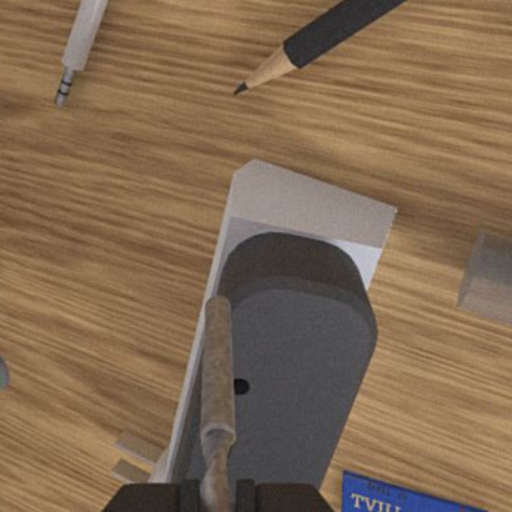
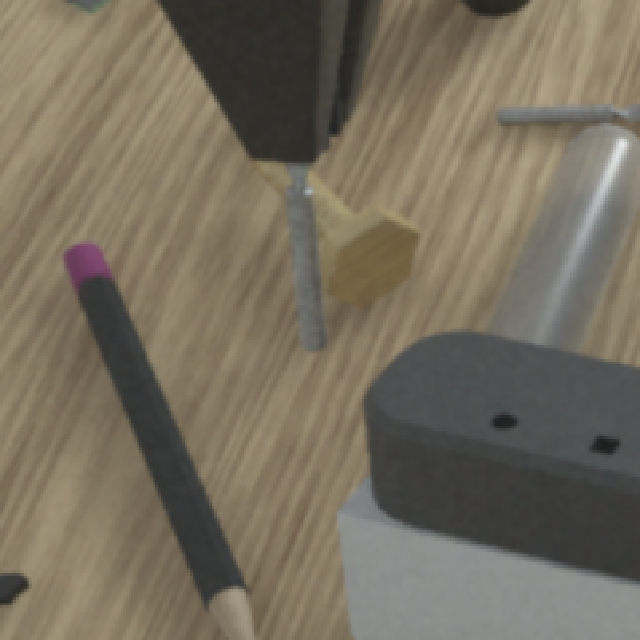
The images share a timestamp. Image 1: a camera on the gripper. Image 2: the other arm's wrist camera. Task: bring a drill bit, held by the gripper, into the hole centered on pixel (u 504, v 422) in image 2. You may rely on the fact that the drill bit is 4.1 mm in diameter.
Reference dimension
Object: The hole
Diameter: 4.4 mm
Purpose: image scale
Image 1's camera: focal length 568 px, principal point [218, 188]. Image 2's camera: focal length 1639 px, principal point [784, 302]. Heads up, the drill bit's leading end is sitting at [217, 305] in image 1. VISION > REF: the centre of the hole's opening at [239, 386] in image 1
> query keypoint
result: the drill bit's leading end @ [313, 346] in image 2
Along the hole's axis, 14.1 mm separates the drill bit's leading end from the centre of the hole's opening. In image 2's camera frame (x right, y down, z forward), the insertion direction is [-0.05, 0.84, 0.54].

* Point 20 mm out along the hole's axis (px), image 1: [236, 469]
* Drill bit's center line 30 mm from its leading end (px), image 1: [217, 457]
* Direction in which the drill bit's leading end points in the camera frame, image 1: [0.00, -0.38, 0.93]
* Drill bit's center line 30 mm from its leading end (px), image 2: [297, 172]
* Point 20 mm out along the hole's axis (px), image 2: [499, 318]
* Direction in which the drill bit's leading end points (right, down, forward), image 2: [-0.06, 0.87, 0.49]
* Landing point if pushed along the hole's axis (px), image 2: [322, 418]
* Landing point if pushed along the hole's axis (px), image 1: [222, 261]

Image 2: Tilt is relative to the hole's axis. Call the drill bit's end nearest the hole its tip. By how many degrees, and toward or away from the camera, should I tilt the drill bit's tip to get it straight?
3 degrees, away from the camera.

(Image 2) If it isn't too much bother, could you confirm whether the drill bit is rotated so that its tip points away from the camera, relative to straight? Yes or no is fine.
No

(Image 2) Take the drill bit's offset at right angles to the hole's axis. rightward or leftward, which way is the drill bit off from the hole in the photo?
leftward

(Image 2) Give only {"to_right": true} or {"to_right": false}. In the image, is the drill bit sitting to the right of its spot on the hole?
{"to_right": false}
